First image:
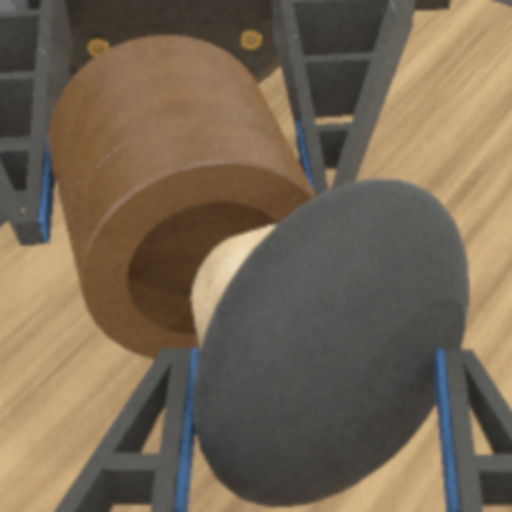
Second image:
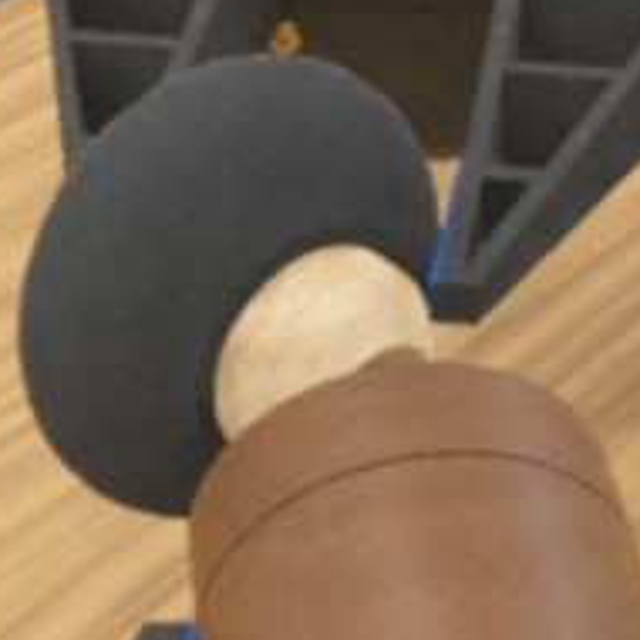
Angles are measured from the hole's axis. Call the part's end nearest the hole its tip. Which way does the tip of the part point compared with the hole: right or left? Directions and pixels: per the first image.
Left
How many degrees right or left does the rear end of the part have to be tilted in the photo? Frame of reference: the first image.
30° left.
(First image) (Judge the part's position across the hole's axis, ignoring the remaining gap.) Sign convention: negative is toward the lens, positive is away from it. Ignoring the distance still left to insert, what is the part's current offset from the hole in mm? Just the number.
-6
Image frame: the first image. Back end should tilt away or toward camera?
toward
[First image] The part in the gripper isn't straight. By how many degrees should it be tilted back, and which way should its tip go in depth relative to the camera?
8°, tip away from the camera
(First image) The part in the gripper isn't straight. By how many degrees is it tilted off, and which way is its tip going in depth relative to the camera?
8°, tip toward the camera
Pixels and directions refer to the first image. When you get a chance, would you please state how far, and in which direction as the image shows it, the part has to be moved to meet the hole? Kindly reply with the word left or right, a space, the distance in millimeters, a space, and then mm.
left 2 mm
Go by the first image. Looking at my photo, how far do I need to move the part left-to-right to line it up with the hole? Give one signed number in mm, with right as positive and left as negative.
-2 mm
